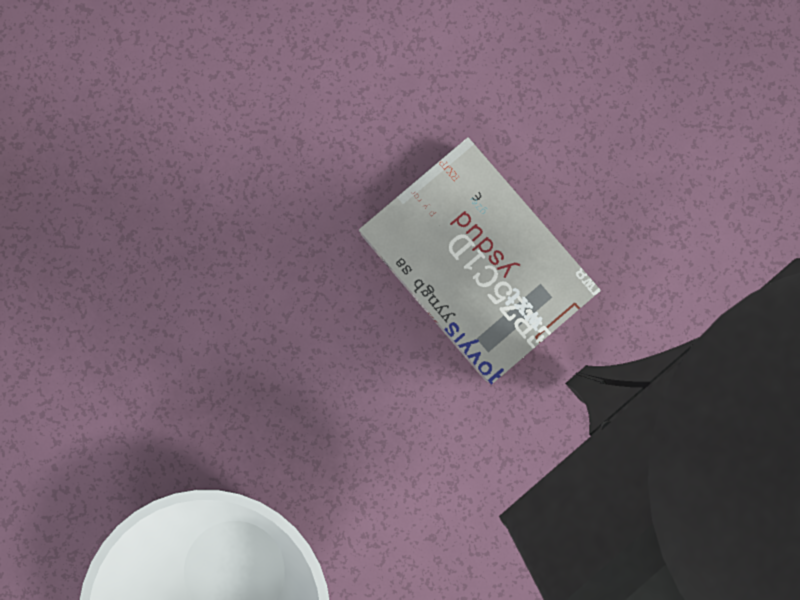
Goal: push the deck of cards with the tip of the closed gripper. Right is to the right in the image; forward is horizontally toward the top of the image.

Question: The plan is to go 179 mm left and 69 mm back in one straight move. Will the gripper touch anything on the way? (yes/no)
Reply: yes
